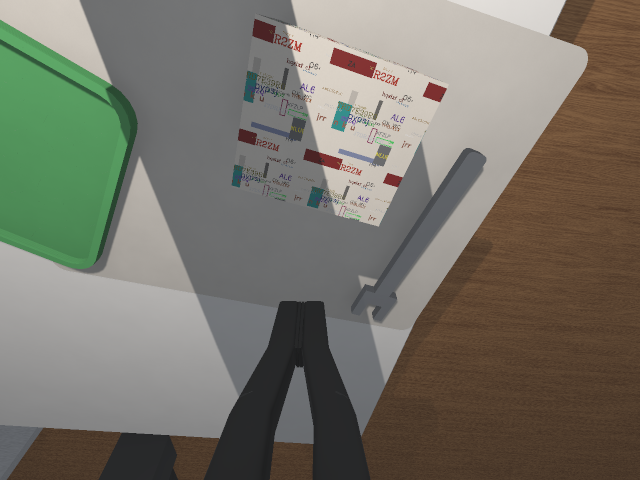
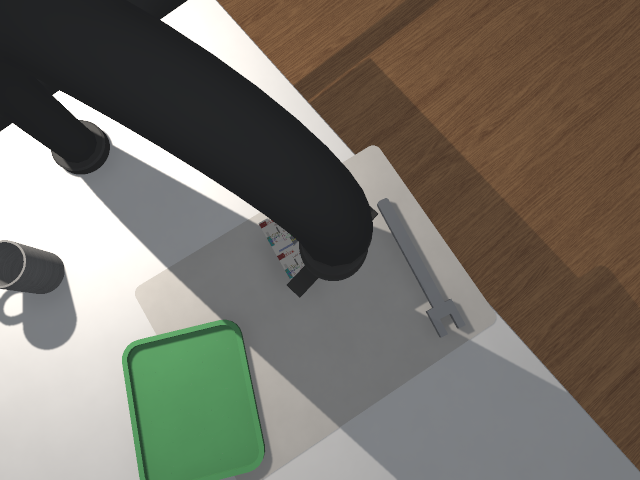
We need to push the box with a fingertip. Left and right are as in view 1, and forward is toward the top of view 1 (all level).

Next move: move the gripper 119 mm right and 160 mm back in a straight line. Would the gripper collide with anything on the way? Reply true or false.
false
